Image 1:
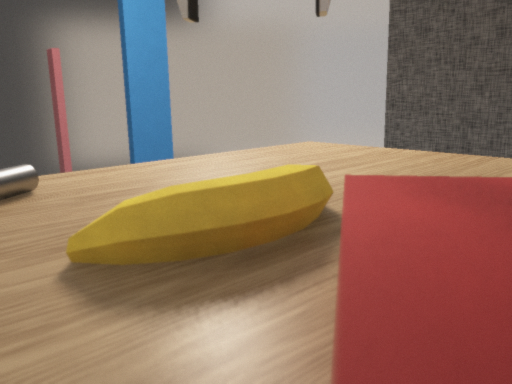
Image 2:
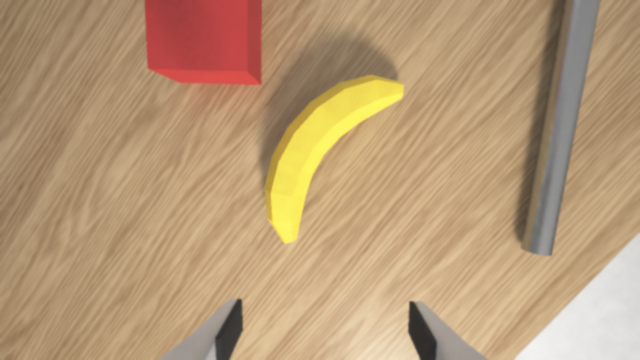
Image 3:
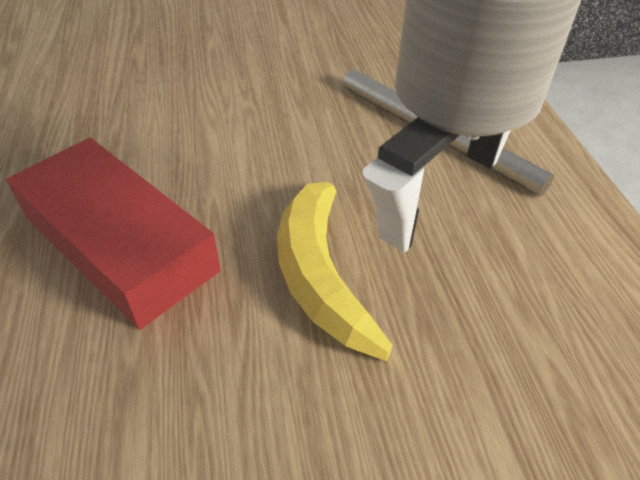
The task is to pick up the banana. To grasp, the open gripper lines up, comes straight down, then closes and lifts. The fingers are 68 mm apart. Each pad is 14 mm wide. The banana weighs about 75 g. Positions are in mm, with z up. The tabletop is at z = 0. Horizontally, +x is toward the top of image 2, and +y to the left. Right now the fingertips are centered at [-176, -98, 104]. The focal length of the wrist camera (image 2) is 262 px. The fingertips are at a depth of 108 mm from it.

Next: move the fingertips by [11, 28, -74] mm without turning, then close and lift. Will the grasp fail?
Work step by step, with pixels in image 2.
Open fingertips: [235, 232] and [334, 232]
Their height above the table: 30 mm
Way in: clear.
Between the pads: nothing. They close 7 mm short of it.
Answer: Yes

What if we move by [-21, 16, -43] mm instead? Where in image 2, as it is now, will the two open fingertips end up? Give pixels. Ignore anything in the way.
[240, 301] and [356, 303]

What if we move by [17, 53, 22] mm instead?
[60, 306] and [266, 309]

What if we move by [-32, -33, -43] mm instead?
[324, 318] and [440, 320]

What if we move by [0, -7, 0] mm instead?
[259, 314] and [424, 317]

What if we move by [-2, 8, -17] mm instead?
[237, 294] and [378, 296]

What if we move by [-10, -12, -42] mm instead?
[286, 283] and [405, 285]

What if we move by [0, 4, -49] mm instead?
[261, 262] and [375, 263]
